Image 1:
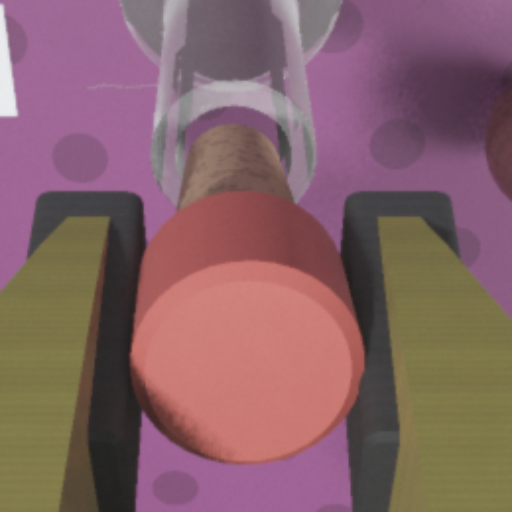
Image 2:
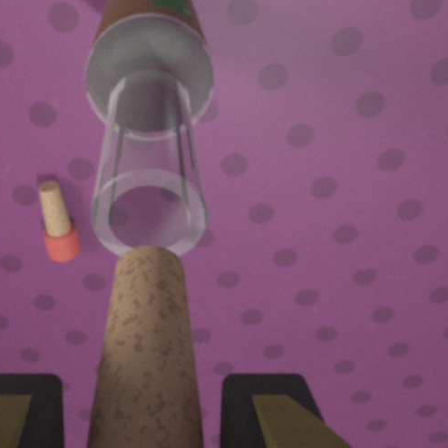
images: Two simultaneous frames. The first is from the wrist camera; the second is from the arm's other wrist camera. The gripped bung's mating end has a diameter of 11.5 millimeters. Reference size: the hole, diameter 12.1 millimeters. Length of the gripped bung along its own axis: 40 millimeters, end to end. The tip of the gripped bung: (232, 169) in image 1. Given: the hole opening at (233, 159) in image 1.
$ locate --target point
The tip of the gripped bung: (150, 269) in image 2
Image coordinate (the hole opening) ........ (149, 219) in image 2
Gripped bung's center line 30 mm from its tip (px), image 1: (243, 308)
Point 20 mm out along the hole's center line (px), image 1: (235, 260)
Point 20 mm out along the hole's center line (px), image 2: (148, 333)
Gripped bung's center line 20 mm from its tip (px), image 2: (145, 426)
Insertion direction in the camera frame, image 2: [0.01, -0.45, 0.89]
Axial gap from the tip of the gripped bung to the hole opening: 7.3 mm
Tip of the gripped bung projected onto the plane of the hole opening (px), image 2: (150, 233)
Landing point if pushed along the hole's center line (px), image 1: (232, 136)
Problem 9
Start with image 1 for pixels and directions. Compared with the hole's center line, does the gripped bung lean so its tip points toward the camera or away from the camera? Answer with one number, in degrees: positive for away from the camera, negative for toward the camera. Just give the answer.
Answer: 6.9
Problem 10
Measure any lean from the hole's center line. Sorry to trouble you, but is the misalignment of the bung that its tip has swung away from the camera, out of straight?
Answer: Yes
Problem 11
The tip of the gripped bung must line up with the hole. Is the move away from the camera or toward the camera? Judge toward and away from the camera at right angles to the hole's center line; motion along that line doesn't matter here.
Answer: Away
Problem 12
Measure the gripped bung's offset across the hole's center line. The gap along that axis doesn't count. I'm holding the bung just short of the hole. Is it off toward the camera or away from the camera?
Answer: It's off toward the camera.
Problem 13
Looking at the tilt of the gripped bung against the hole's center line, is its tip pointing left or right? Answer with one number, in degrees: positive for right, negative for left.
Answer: -1.2
